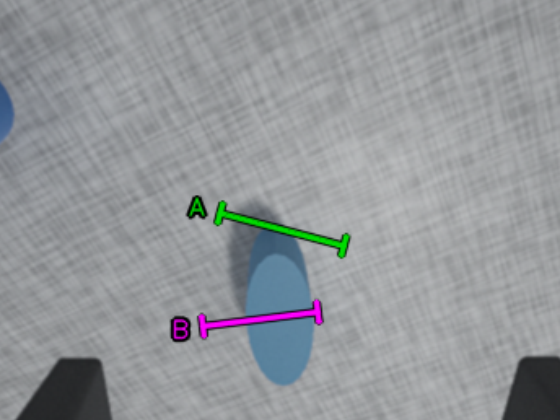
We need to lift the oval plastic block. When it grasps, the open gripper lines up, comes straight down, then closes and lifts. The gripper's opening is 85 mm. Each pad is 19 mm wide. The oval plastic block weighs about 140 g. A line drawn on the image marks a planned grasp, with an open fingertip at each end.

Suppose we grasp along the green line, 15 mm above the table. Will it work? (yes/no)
no
